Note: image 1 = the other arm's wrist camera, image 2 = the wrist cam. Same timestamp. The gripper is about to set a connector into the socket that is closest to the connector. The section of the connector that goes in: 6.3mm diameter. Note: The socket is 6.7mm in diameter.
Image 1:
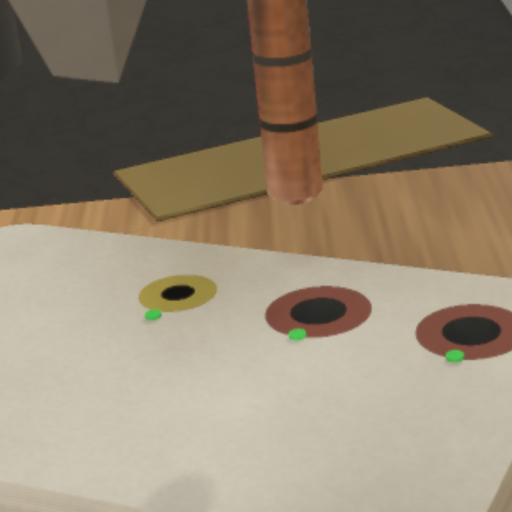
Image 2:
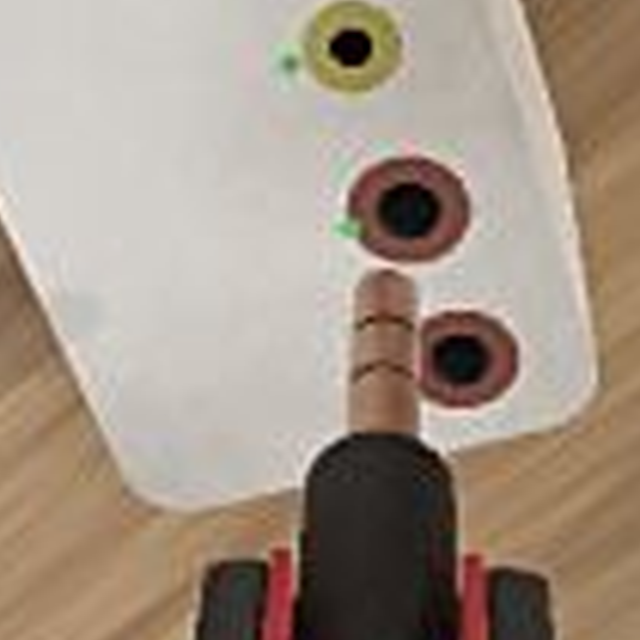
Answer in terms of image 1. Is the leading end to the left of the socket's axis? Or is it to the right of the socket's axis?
Left
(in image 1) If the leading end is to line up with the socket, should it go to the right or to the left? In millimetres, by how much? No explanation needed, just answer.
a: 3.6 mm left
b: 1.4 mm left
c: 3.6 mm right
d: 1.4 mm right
d
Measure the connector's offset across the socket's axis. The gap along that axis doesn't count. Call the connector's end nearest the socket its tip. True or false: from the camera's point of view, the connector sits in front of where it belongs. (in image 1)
True
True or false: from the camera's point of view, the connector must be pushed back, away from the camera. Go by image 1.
True
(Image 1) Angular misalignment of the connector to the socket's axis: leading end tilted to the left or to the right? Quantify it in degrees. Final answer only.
0 degrees
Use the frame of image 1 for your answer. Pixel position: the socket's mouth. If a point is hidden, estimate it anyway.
(318, 311)
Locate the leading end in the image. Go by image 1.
(295, 196)
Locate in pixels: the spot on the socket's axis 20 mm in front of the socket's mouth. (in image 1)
(304, 154)
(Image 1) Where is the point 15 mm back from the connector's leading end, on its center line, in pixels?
(283, 70)
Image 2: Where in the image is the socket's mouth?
(408, 211)
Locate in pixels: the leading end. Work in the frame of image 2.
(387, 291)
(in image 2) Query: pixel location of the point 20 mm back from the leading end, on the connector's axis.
(382, 416)
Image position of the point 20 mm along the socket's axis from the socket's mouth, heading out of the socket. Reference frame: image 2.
(407, 318)
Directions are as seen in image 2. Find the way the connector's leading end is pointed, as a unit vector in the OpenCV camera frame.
[0.05, -0.50, 0.86]
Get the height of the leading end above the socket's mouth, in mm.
15.5
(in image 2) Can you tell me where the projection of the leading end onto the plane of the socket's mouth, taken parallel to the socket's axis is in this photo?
(389, 210)
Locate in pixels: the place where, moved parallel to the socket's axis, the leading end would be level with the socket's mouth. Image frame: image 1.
(307, 317)
